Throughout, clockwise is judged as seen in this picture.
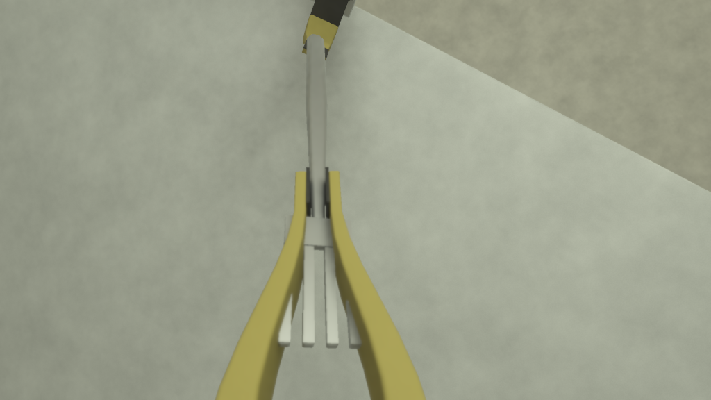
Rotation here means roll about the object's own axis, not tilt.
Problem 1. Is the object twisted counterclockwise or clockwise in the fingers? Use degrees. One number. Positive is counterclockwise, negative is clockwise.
-9.4

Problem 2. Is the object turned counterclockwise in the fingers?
no
